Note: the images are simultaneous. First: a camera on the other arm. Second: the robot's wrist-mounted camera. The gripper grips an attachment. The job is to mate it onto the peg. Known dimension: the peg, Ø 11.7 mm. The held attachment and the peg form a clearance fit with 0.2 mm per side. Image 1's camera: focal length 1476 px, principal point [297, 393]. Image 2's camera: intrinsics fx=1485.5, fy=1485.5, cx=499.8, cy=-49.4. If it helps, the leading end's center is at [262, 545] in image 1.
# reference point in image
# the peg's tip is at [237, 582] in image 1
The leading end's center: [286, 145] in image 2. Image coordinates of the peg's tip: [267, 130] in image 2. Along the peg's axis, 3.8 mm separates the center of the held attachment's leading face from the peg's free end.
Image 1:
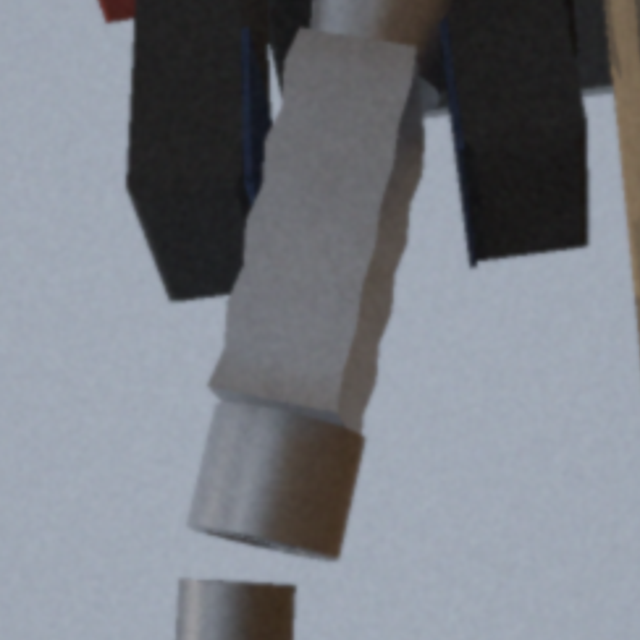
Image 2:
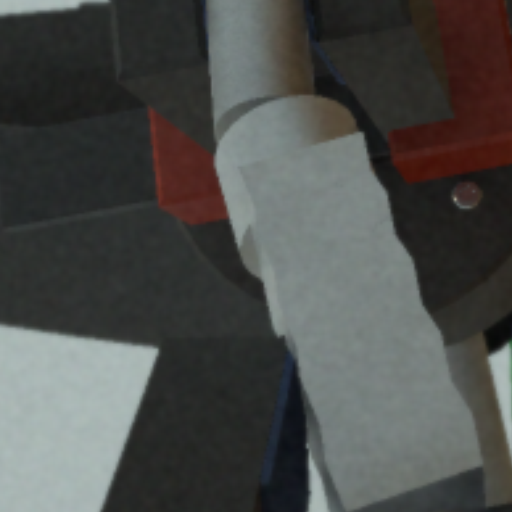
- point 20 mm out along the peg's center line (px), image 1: [248, 384]
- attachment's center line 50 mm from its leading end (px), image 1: [367, 85]
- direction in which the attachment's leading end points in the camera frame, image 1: [-0.22, 0.96, -0.15]
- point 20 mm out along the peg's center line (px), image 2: [281, 282]
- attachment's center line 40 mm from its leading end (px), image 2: [391, 461]
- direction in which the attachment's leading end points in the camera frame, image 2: [-0.34, -0.63, 0.70]
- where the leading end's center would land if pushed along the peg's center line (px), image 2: [283, 118]
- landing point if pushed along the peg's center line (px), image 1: [260, 582]
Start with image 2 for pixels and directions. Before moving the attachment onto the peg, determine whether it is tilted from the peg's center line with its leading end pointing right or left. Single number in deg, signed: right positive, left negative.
-9
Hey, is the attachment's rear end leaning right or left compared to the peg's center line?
right
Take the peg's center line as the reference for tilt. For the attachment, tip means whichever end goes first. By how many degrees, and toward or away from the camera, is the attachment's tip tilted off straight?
4 degrees, away from the camera.
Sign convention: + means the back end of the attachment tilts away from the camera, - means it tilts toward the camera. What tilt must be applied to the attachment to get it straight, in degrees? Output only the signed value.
+4
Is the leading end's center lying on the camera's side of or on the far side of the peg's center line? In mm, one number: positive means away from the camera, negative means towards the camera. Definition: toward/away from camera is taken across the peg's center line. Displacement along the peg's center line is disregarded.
-1.7
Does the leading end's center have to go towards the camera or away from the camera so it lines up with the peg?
away
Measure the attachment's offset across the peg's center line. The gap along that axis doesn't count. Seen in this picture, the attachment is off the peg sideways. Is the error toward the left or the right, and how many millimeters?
Toward the right, 1.9 mm
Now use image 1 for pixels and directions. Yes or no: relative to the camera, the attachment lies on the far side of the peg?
Yes
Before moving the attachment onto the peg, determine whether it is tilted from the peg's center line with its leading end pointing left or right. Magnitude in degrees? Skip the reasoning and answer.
left, 10°
